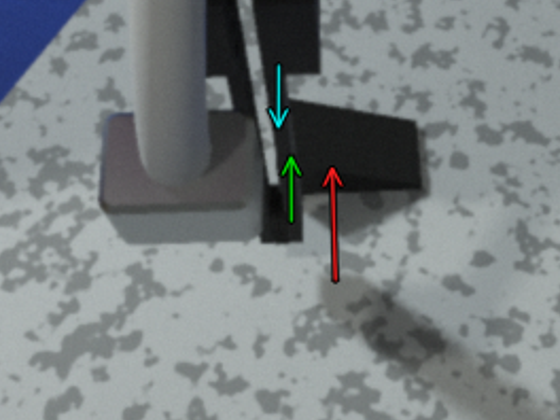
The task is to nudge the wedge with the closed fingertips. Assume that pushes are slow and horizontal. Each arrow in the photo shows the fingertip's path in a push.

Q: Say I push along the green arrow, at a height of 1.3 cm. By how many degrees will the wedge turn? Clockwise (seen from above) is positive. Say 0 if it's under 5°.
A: 20

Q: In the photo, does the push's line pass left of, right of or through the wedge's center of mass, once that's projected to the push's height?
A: Left of it

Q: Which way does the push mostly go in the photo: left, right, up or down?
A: up
